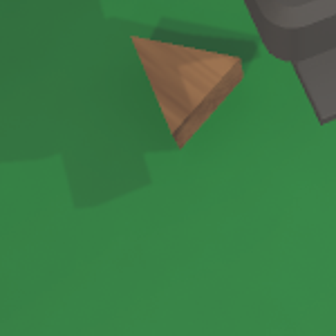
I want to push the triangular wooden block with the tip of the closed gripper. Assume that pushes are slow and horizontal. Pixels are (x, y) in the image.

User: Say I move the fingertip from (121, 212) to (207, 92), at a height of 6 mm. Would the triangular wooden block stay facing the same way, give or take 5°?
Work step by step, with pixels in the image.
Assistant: In the image, it goes mostly up.
The center of mass is at (184, 84).
The push's line passes right of the center of mass.
Pushing up, right of the center of mass, turns it counterclockwise.
Answer: No.
